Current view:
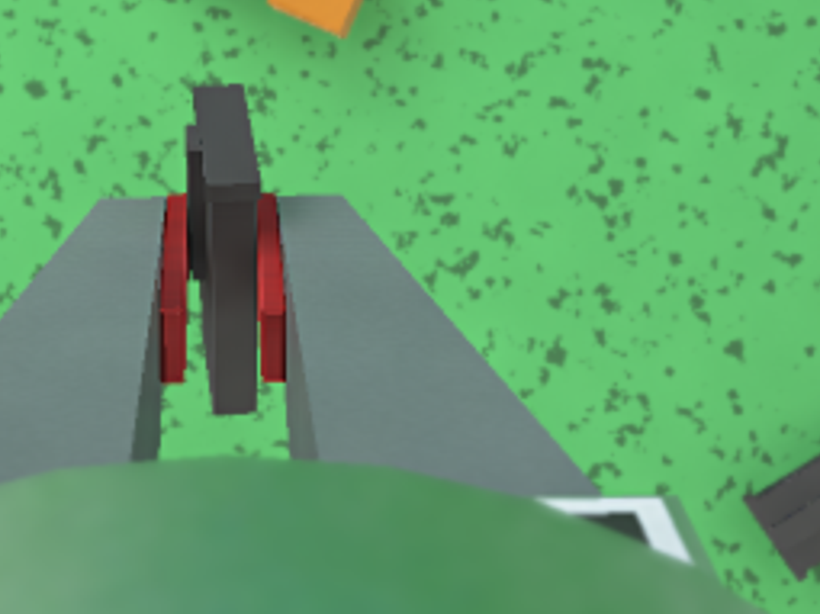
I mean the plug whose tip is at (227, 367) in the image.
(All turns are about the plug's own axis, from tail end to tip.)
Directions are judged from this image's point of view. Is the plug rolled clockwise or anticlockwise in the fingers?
anticlockwise
